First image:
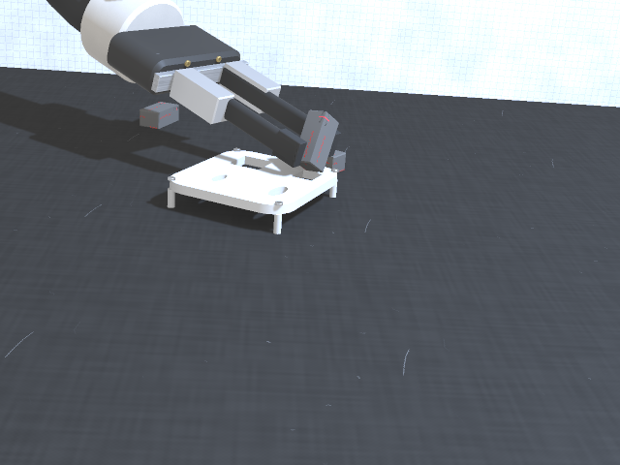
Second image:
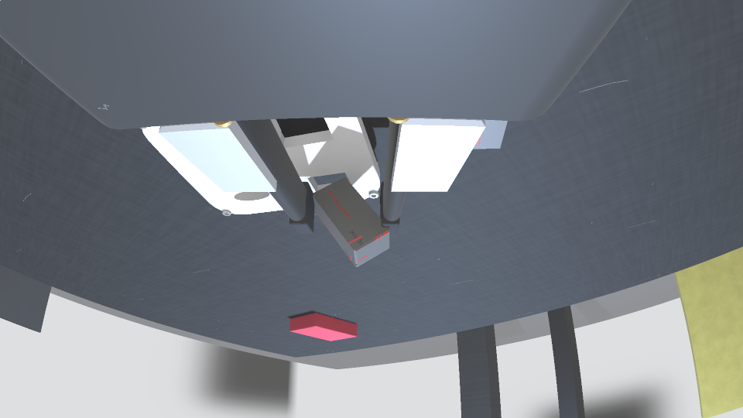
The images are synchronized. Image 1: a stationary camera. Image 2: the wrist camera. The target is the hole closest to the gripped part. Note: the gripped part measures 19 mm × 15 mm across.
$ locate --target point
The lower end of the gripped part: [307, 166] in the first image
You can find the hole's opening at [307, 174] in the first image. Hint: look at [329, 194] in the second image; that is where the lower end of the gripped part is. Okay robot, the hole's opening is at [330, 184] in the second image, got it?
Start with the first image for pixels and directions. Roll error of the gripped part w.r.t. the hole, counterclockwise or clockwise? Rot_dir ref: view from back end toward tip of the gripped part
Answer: clockwise

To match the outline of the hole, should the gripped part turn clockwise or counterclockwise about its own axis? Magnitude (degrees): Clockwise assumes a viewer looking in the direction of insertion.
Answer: counterclockwise, 13°

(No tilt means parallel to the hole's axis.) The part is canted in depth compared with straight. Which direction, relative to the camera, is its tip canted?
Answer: Toward the camera

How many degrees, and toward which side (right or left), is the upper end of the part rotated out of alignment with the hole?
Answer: 13° to the right

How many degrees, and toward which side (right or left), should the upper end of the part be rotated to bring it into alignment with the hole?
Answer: 13° to the left
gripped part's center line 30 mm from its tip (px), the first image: [320, 128]
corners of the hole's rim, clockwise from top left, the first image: [291, 175], [303, 169], [322, 173], [311, 180]
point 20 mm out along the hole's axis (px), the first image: [309, 147]
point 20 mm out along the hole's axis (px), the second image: [327, 219]
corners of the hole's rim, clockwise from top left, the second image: [306, 178], [344, 173], [352, 190], [317, 195]
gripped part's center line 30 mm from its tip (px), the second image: [361, 234]
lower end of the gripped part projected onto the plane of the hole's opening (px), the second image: [330, 184]
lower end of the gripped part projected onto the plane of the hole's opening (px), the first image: [307, 174]

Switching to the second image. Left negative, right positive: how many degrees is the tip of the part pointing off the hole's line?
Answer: -32°

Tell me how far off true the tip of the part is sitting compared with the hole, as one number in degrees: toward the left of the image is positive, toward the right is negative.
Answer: 32°

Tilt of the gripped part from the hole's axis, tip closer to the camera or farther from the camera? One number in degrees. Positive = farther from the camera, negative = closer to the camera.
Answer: 13

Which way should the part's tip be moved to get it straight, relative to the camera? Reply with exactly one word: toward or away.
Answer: toward

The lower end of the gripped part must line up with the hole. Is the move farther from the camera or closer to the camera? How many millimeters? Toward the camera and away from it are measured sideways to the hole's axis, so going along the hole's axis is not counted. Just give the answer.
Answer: 0.0 mm
